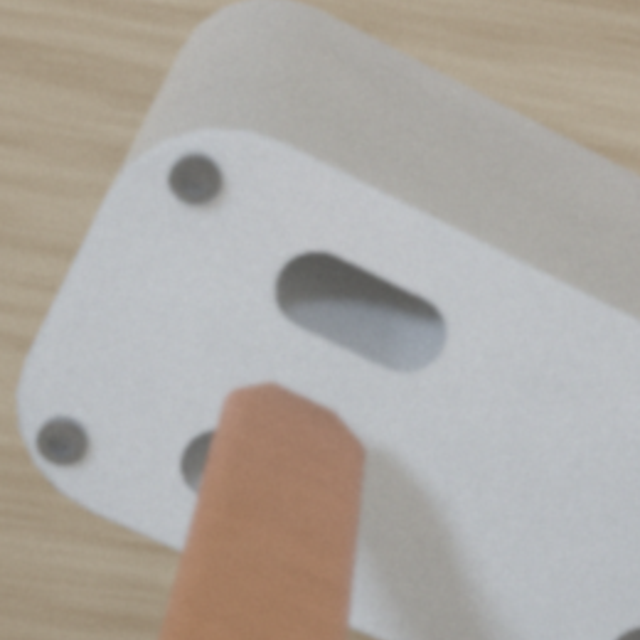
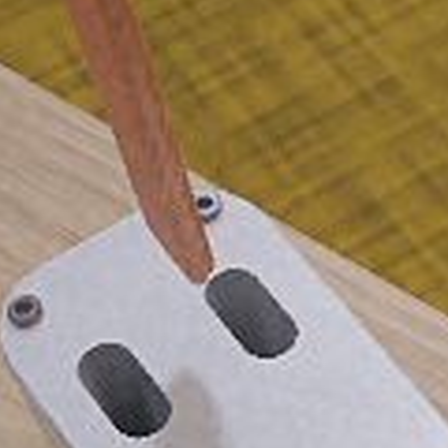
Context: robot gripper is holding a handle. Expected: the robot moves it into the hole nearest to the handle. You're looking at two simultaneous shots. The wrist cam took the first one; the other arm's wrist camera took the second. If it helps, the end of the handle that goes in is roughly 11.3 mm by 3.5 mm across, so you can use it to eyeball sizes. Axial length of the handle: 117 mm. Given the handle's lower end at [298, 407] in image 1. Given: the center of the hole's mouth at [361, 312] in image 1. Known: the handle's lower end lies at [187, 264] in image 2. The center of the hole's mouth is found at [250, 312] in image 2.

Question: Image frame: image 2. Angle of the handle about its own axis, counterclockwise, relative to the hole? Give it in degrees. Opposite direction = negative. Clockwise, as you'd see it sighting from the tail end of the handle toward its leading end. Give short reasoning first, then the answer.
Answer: Across its leading end, its midline runs from [179, 269] to [195, 259]
Matched to the hole, that would run from [179, 269] to [195, 259]
So it's rolled about 0°
=> 0
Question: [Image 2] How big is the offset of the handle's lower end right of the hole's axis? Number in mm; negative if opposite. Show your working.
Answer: Leading end at [187, 264], hole at [250, 312]
Gap along the axis ≈ 11.0 mm
Pushed straight in, it lands at [205, 321]
Its miss has a component of 45.9 px left
Scale that way ≈ 8.49 px/mm
Offset = 45.9 / 8.49 = 5.4 mm
=> -5.4
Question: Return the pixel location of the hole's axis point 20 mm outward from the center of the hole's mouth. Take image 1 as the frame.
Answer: [351, 419]
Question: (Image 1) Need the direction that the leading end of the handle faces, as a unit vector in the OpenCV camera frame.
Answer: [-0.02, -0.38, 0.93]
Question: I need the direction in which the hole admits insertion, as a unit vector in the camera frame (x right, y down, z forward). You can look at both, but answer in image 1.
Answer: [-0.03, -0.37, 0.93]
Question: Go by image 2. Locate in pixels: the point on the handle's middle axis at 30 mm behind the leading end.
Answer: [122, 73]
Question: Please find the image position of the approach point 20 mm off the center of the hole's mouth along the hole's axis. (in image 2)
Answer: [221, 204]
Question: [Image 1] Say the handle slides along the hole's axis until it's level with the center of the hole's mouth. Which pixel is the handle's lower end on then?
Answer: [307, 349]
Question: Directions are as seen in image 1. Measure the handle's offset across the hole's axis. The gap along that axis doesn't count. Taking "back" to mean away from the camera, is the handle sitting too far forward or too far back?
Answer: too far back
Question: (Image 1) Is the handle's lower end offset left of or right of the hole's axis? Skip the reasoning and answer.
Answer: left
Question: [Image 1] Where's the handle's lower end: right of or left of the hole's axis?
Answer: left
